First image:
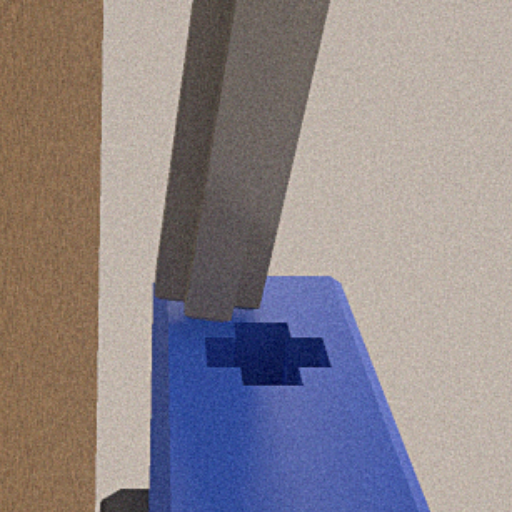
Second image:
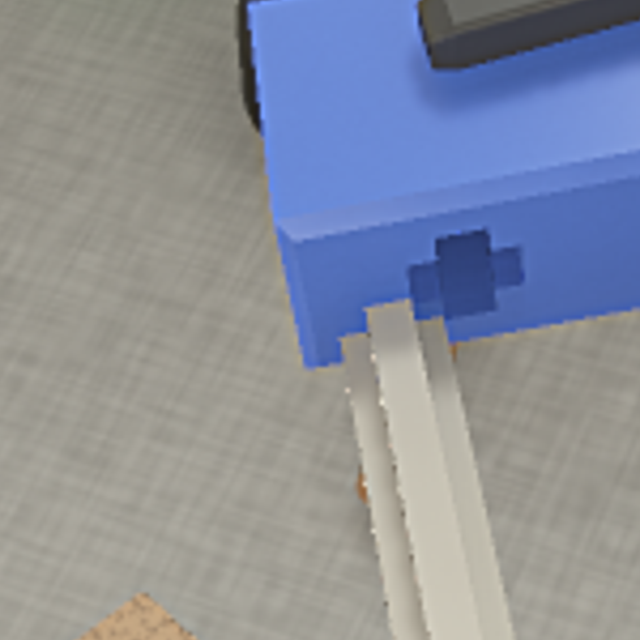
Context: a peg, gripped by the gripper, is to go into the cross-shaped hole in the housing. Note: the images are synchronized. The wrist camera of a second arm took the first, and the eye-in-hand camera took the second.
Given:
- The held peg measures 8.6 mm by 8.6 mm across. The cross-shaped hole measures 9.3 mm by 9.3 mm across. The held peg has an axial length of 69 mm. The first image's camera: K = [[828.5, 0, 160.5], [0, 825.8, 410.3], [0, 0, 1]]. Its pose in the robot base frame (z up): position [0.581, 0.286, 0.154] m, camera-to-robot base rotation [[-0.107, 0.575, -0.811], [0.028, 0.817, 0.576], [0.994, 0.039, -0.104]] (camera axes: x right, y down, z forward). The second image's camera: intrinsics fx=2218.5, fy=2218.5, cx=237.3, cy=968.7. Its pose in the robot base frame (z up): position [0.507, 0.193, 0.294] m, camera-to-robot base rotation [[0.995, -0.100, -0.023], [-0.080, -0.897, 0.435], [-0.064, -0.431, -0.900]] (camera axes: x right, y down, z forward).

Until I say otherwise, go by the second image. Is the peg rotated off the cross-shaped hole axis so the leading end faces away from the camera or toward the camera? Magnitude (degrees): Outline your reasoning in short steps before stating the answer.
If it were straight, the peg would be seen about 47° from end-on
It's seen about 40° from end-on
Its tail end leans 47 - 40 = 7° toward the camera, so its leading end points away from the camera
Answer: Away, 7°
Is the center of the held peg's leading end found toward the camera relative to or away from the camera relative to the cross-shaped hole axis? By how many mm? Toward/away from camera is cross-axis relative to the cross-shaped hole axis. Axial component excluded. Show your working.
The second image: leading end at [392, 339], cross-shaped hole at [466, 275]
The first image: leading end at [205, 297], cross-shaped hole at [266, 352]
Let g be the gap along the axis, d the offset away from the second image's camera, and s the offset to the right in the second image
s ≈ -6.7 mm
In the second image it looks 3.8 mm out along the axis: 0.72 g + 0.69 d + 0.02 s = 3.8
In the first image it looks -5.4 mm across the axis (right is positive): -0.99 d + 0.16 s = -5.4
Solving: g = 1.3 mm, d = 4.4 mm
Answer: Away, 4.4 mm
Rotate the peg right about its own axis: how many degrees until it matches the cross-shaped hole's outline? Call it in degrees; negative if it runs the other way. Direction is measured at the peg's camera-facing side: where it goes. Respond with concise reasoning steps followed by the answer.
Across its leading end, its midline runs from [348, 348] to [436, 331]
Matched to the cross-shaped hole, that would run from [348, 348] to [436, 330]
So it's rolled about 1° right
Answer: -1
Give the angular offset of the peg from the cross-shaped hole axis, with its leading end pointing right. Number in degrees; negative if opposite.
-2
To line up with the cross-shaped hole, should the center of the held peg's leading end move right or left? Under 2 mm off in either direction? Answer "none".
Right
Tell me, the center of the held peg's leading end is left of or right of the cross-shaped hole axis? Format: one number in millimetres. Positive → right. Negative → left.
-6.7
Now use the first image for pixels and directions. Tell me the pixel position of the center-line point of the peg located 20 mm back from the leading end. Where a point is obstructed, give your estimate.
[251, 41]
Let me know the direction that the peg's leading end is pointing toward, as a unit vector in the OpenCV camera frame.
[-0.13, 0.79, 0.60]
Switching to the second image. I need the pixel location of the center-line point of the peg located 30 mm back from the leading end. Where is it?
[445, 601]
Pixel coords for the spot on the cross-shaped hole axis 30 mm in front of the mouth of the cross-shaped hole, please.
[516, 572]
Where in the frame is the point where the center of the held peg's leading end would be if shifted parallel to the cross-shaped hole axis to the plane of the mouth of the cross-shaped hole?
[390, 328]
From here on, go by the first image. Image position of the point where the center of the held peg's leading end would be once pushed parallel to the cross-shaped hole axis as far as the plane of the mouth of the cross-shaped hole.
[204, 310]
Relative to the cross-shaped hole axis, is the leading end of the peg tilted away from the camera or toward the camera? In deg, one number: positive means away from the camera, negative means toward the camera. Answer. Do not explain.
1
